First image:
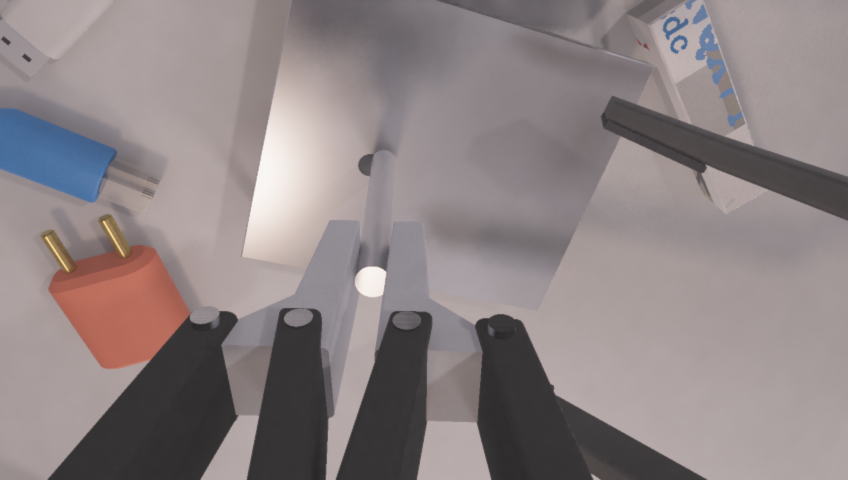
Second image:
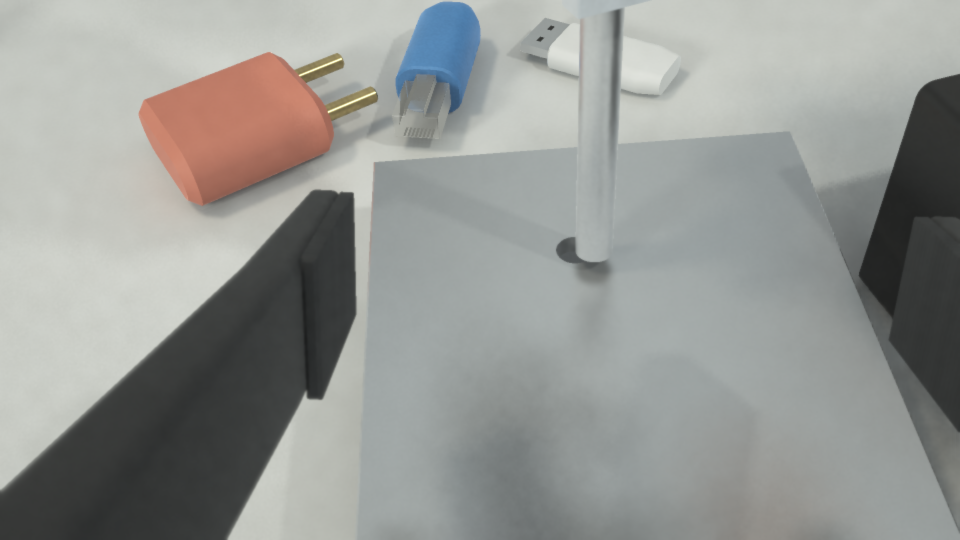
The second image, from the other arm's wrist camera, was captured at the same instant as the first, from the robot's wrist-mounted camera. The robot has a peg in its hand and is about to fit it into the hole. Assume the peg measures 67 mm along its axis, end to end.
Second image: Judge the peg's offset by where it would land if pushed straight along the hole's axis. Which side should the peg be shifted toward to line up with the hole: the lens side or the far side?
the far side
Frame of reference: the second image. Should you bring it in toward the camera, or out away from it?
Out away from it
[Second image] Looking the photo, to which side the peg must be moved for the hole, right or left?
Left
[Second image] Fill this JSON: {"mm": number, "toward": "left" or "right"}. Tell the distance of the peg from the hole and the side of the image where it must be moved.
{"mm": 3.6, "toward": "left"}
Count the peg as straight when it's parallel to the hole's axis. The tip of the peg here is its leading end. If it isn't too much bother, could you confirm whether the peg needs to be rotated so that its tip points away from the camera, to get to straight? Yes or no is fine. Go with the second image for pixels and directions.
Yes
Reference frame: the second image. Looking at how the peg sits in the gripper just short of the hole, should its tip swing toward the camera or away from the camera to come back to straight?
Its tip should swing 7° away from the camera.
